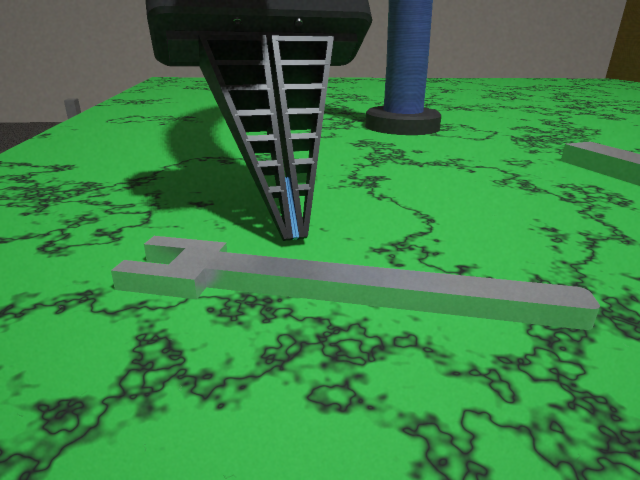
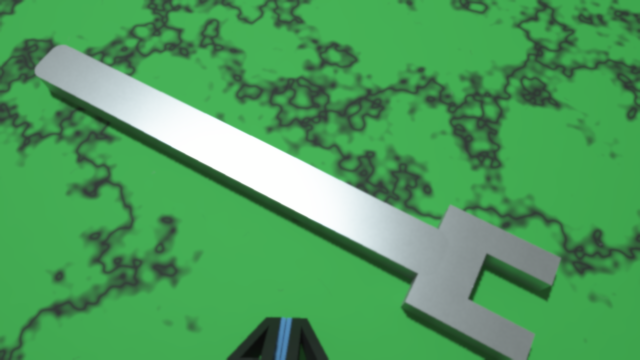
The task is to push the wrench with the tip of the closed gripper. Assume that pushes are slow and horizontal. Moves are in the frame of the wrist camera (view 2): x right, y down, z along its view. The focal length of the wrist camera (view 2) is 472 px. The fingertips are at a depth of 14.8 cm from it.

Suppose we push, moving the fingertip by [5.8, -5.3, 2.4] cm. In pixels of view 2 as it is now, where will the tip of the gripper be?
[451, 160]

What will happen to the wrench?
It slides, and turns counterclockwise by about 25° (seen from above).
